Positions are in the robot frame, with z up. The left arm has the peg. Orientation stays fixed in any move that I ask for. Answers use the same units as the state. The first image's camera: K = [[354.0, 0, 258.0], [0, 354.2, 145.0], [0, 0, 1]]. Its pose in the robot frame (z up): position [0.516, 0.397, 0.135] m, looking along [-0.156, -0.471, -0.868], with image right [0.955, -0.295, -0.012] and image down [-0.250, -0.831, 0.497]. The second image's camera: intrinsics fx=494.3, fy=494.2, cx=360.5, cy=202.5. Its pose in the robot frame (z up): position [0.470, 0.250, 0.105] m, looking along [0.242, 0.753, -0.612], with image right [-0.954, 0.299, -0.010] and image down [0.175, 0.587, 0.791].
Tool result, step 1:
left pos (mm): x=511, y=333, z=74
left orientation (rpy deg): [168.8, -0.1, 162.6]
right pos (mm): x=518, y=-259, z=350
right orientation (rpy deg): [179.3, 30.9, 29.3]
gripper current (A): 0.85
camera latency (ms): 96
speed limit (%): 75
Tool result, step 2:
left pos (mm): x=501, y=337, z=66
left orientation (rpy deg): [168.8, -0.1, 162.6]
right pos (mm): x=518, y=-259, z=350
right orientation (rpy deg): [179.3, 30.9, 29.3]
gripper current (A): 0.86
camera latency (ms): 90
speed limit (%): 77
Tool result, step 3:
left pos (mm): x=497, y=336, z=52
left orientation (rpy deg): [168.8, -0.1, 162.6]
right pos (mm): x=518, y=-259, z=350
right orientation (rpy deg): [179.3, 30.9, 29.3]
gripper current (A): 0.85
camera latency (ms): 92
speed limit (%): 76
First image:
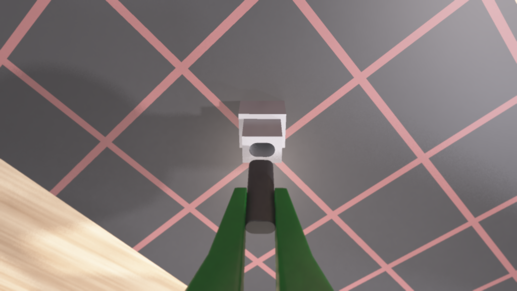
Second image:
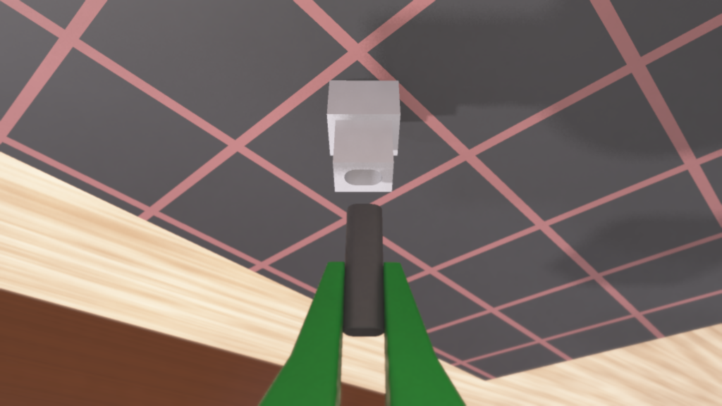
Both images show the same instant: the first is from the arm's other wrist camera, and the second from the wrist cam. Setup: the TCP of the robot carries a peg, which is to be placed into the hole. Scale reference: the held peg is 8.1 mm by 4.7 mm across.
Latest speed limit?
76%
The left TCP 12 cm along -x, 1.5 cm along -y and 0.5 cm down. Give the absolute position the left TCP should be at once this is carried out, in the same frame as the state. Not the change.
x=377, y=321, z=47
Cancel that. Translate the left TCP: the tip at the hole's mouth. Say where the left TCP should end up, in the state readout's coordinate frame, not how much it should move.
x=497, y=336, z=42
